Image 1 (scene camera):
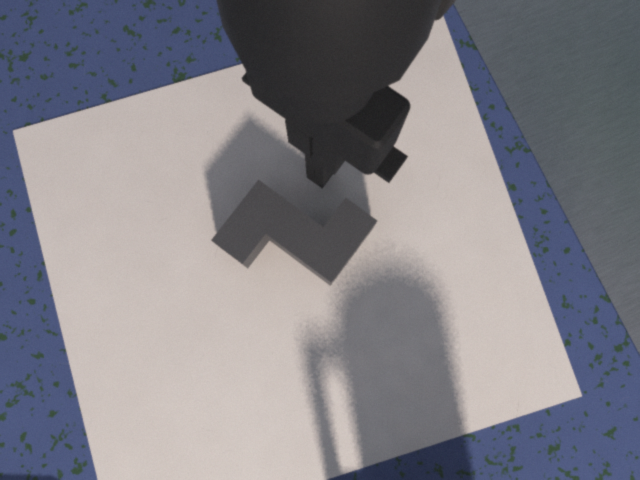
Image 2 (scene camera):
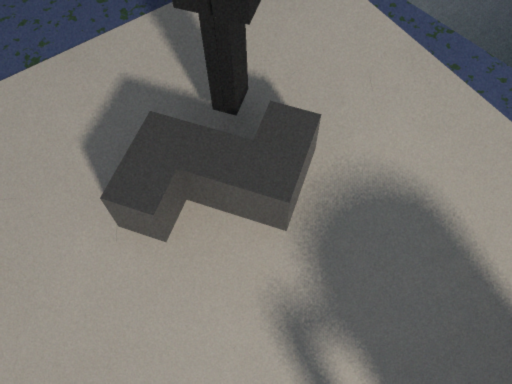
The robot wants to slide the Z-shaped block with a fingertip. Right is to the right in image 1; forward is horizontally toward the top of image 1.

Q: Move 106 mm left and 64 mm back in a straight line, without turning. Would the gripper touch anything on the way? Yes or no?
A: Yes
